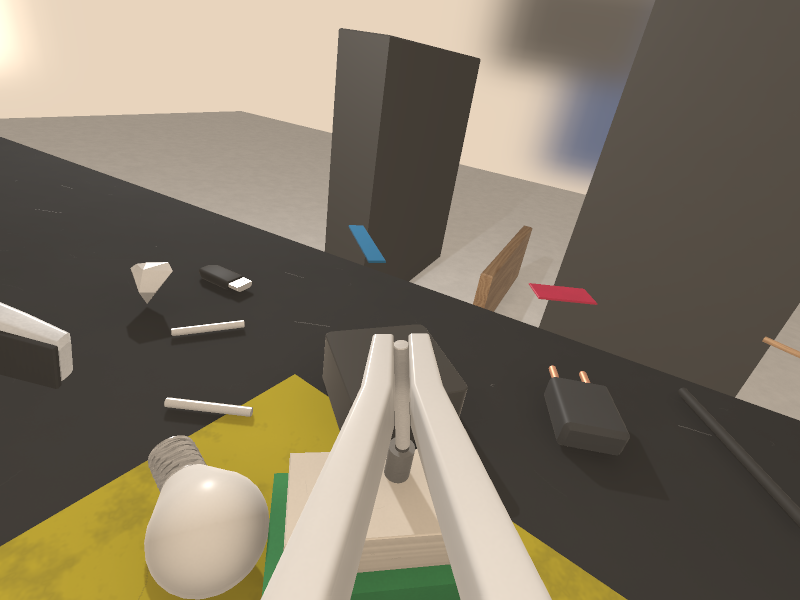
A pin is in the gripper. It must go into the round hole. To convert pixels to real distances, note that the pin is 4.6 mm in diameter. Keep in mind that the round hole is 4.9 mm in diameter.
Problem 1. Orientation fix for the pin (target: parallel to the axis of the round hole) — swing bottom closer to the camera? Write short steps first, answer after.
If it were straight, the pin would be seen about 43° from end-on
It's seen about 40° from end-on
Its tail end leans 43 - 40 = 3° closer to the camera, so its bottom points farther from the camera
Answer: Yes

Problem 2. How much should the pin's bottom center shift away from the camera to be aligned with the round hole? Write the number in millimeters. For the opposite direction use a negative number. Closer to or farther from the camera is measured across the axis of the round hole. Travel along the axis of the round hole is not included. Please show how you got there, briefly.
Bottom at [402, 444], round hole at [402, 446]
Gap along the axis ≈ 1.6 mm
Pushed straight in, it lands at [402, 448]
Its miss has a component of 1.1 px closer to the camera
Scale that way ≈ 2.34 px/mm
Offset = 1.1 / 2.34 = 0.5 mm
Answer: 0.5

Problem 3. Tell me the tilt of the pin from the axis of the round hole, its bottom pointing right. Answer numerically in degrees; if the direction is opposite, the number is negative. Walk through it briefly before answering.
Bottom at [402, 444]
30 mm back along its center line: [401, 374]
If it were straight, that would be at [417, 373]
The difference has a component of 15.2 px left
At about 3.41 px/mm, that's 15.2 / 3.41 = 4.5 mm
Its tail end leans asin(4.5 / 30) = 9° that way, so its bottom points right
Answer: 9

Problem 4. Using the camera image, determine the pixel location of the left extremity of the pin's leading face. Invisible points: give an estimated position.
[395, 443]

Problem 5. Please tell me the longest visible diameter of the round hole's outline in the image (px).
15 px

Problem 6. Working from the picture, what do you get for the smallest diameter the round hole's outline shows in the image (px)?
11 px

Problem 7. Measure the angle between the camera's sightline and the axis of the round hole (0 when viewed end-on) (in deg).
43°

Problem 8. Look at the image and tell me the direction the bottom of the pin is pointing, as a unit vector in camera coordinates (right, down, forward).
[0.01, 0.86, 0.52]

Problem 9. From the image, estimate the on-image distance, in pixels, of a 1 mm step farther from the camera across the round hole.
2.3

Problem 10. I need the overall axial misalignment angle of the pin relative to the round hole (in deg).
9°
